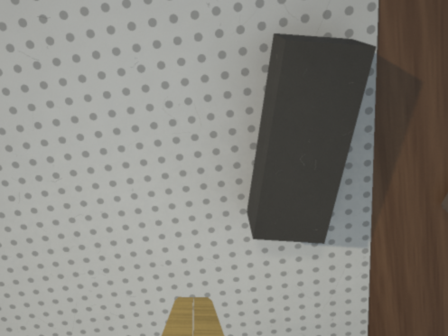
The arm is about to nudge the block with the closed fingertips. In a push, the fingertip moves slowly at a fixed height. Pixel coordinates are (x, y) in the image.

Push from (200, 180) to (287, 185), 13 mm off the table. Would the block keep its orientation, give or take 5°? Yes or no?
No

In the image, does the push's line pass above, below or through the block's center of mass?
Below it

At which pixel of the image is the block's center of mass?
(300, 143)

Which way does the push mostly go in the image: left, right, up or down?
right
